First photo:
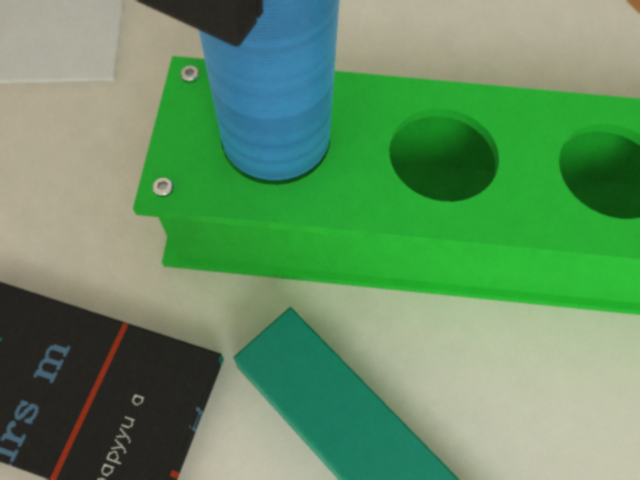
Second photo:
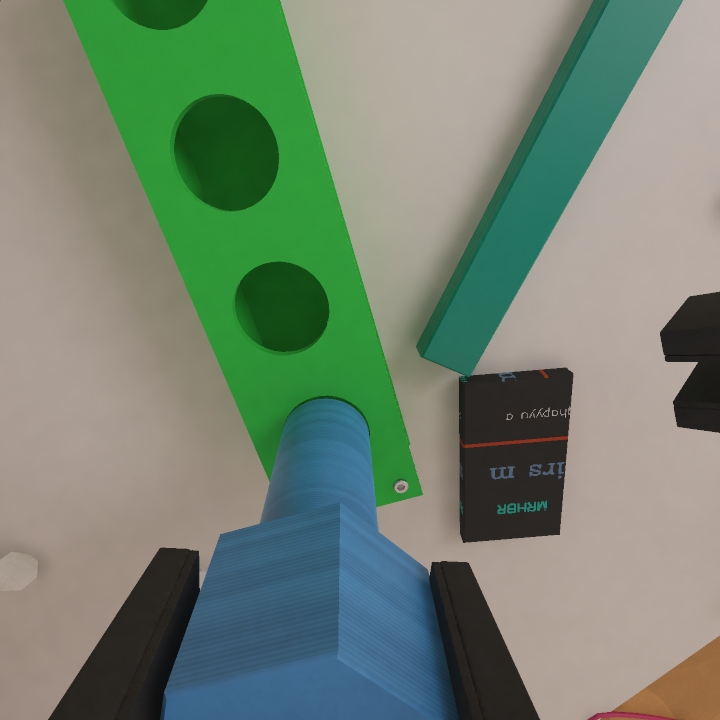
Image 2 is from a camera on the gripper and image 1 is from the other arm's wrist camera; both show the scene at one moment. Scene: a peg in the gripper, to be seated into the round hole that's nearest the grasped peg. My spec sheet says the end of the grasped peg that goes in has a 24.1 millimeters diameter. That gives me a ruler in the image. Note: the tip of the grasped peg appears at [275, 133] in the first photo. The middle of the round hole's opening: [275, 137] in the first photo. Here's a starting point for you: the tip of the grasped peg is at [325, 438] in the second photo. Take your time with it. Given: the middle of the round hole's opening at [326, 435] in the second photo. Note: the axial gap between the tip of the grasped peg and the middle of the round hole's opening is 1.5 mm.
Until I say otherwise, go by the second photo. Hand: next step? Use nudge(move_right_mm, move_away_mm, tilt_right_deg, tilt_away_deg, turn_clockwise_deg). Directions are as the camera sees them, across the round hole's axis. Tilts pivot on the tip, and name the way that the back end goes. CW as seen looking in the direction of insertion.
nudge(0.1, 0.0, 0, 0, 0)
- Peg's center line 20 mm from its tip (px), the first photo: [271, 72]
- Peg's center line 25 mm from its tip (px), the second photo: [321, 493]
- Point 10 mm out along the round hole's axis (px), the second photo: [325, 454]
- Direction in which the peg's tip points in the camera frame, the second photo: [-0.03, -0.35, 0.94]
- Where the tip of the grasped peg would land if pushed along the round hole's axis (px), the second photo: [326, 435]
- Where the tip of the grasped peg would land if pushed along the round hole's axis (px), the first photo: [276, 137]
